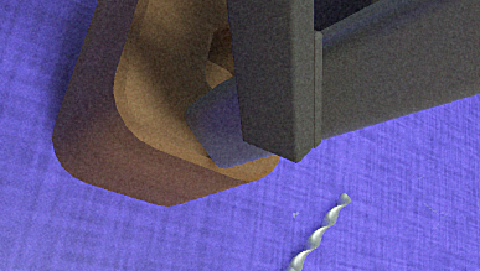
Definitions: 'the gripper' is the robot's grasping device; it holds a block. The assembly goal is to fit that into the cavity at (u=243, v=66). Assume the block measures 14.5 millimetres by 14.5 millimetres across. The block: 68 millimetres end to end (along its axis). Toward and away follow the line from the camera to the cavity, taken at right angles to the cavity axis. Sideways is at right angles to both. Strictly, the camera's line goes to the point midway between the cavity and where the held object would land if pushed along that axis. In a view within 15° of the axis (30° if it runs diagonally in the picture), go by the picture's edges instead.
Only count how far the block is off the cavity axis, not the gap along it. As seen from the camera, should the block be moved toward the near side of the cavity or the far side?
far
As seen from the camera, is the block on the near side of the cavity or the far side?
near
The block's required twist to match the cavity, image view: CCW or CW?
CCW
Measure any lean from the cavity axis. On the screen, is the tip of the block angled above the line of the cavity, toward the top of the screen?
Yes
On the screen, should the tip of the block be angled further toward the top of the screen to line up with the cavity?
No
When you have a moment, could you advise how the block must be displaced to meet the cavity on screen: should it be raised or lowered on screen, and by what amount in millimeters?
Raised, 8.9 mm
